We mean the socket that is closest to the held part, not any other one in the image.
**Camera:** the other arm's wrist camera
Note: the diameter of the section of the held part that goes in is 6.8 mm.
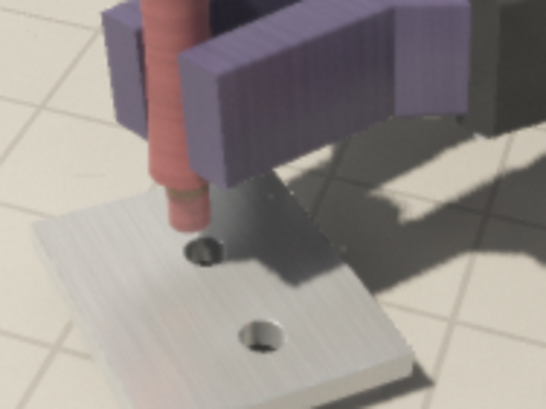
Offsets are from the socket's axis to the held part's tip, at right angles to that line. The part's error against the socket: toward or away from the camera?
Toward
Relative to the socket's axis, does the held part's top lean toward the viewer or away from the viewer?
Away
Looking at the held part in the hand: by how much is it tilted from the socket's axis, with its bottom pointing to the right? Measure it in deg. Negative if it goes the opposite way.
5
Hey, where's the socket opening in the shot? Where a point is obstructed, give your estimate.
(205, 251)
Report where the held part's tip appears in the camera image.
(189, 221)
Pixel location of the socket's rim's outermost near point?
(205, 266)
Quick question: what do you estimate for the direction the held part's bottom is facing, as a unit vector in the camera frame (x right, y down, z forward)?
[0.06, 0.79, 0.61]
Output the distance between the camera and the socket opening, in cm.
22.6 cm
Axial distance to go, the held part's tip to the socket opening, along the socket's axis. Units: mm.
8 mm
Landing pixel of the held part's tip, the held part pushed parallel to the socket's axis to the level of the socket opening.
(188, 259)
